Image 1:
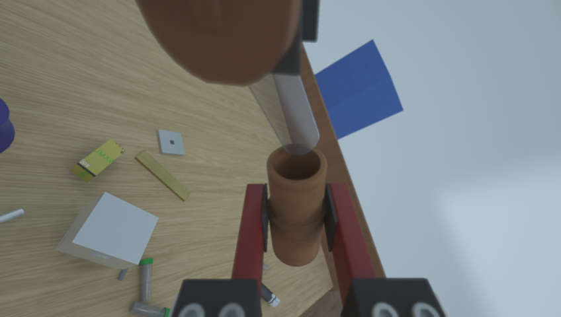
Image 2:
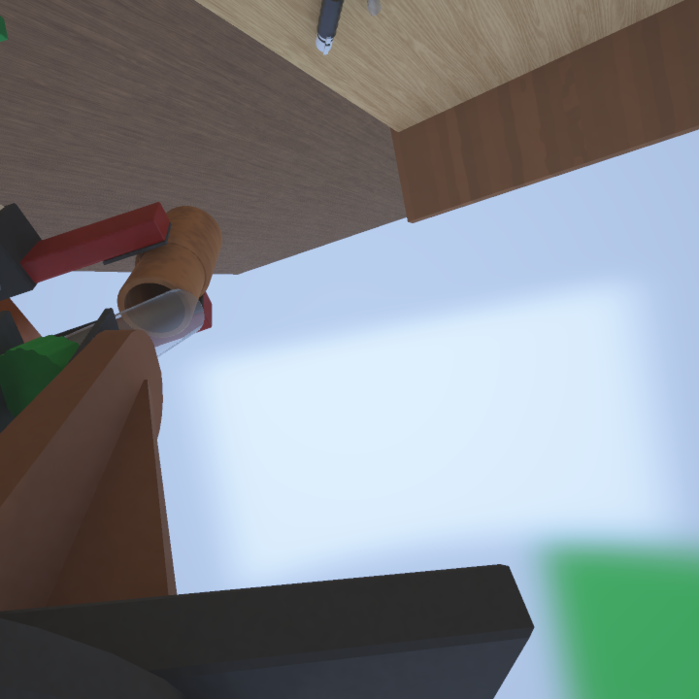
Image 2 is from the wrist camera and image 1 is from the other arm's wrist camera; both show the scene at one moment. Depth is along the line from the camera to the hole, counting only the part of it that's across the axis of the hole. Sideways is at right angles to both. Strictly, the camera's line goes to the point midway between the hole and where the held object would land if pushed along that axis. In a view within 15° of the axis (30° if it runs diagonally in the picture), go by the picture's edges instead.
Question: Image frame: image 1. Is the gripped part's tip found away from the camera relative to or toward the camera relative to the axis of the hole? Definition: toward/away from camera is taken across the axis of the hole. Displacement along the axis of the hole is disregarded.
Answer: Away

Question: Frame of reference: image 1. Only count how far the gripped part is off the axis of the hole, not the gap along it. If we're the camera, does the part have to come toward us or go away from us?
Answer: toward us

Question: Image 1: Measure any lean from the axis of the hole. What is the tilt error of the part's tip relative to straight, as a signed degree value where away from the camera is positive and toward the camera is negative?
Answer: +14°

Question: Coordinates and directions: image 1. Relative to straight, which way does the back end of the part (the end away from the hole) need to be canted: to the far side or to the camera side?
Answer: Far side

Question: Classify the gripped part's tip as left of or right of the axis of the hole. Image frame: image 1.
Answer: Right

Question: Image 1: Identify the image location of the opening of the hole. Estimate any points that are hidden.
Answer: (296, 162)

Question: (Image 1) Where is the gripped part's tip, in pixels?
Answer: (301, 140)

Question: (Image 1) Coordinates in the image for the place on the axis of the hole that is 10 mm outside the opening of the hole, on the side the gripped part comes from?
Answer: (296, 135)

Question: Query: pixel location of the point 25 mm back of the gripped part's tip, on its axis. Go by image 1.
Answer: (272, 76)

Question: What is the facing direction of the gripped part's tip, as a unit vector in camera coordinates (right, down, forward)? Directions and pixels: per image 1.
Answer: [0.33, 0.51, 0.79]

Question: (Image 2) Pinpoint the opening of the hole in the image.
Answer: (155, 308)

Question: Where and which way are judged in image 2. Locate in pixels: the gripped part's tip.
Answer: (184, 311)

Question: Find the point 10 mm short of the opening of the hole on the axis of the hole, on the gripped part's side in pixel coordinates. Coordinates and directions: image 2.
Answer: (144, 330)

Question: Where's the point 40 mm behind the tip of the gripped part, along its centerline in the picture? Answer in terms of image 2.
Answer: (56, 380)

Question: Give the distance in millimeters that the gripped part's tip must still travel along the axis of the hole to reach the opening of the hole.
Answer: 2 mm

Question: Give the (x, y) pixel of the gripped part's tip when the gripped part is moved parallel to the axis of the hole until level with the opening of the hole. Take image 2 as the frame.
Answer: (185, 306)

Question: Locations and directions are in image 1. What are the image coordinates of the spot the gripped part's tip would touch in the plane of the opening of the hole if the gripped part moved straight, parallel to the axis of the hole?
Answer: (301, 145)

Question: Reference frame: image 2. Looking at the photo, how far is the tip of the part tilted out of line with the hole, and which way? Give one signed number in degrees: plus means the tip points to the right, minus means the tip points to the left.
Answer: 21°

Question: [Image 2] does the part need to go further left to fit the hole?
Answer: yes

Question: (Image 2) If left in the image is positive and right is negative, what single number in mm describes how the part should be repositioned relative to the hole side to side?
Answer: +6 mm
